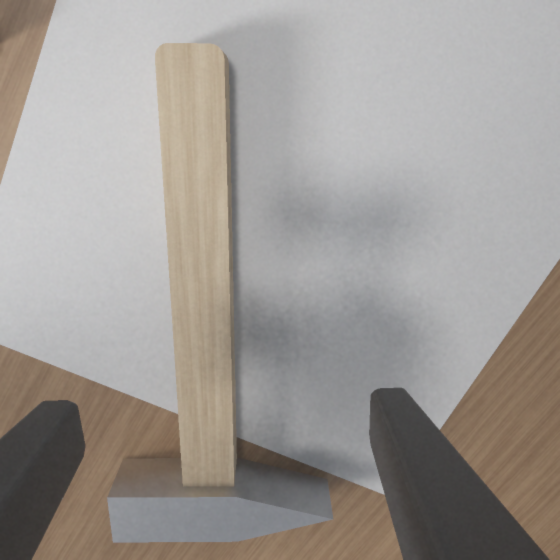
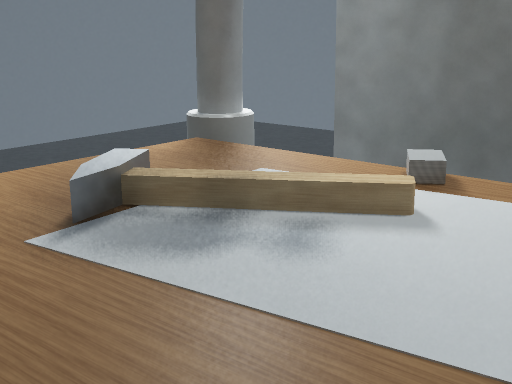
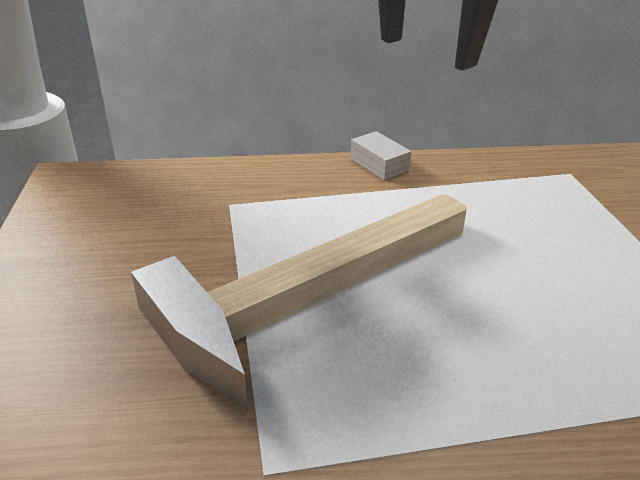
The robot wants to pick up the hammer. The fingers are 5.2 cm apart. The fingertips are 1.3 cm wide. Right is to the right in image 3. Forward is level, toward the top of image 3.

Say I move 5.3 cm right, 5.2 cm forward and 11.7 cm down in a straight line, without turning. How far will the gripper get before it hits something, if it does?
All the way
